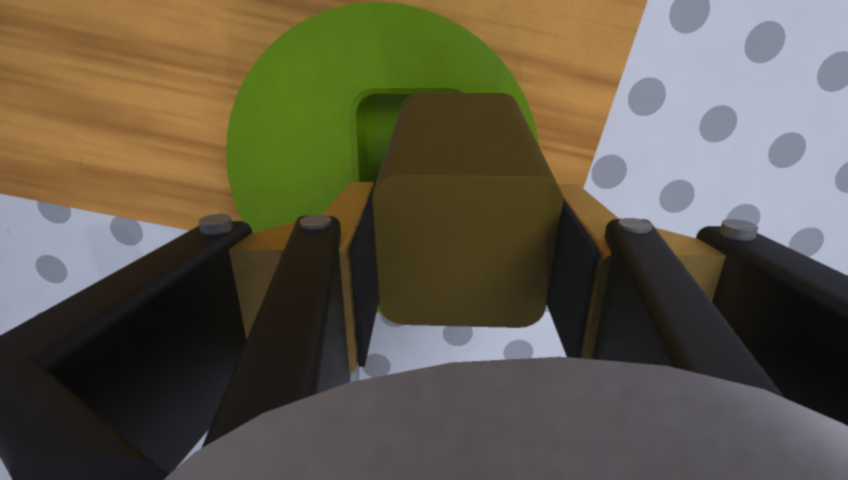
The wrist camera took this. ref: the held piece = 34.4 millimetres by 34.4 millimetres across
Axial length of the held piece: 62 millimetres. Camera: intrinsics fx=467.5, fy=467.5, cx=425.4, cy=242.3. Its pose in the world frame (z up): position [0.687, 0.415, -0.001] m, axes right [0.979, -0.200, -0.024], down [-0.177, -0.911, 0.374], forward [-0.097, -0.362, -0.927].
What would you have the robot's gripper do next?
Tilt the held piece's tail end 9° toward the top of the picture, pivoting on its tip. Shift the held piece 15.2 mm to the left and 4.3 mm toward the bottom of the picture. Then slide it straight in.

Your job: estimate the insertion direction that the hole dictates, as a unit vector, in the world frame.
[0.00, 0.00, -1.00]

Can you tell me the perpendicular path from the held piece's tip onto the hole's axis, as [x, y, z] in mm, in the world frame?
[-15.7, -1.2, 0.0]

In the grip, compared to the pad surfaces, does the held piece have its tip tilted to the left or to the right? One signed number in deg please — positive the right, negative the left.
1

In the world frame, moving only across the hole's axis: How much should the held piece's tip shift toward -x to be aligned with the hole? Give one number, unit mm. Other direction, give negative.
15.7

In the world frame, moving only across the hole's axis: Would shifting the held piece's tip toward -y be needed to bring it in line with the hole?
yes
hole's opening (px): (412, 152)
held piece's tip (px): (458, 149)
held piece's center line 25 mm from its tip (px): (460, 182)
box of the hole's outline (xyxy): [353, 94, 469, 206]
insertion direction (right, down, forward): [0.02, -0.37, 0.93]
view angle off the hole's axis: 11°
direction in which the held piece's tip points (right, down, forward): [0.04, -0.51, 0.86]
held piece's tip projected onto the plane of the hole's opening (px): (456, 140)
